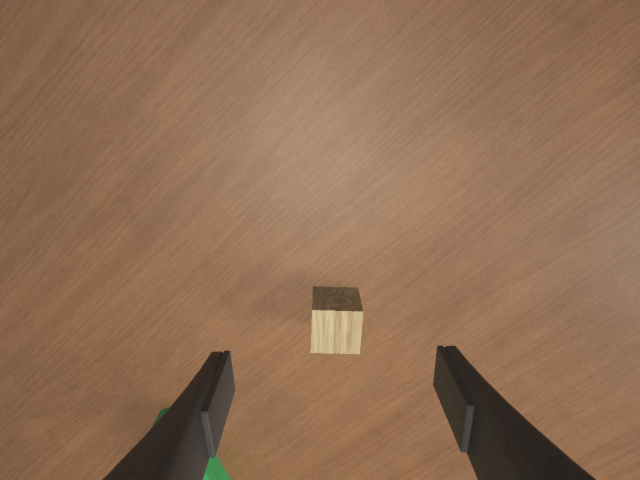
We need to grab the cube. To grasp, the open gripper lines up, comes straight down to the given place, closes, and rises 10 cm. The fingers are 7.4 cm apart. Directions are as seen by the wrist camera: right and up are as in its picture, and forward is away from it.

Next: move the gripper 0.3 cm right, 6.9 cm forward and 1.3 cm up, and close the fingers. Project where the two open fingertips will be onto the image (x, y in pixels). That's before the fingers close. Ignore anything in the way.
(268, 302) and (400, 299)

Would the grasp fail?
No

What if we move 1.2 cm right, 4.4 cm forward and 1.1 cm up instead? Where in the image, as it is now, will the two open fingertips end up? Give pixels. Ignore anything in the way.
(279, 315) and (429, 311)

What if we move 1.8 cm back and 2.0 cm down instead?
(220, 453) and (453, 447)
